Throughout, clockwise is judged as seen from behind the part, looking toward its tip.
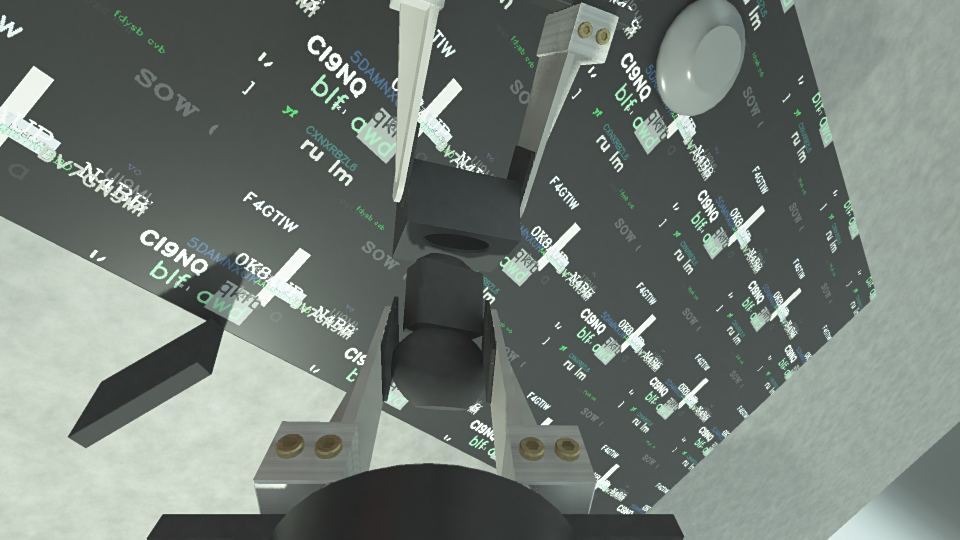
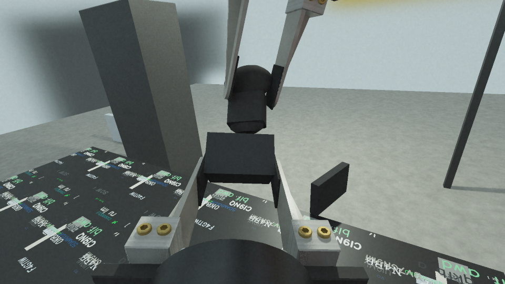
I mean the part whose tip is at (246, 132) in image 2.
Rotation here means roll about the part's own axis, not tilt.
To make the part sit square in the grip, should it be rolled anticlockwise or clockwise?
anticlockwise
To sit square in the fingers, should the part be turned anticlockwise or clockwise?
anticlockwise
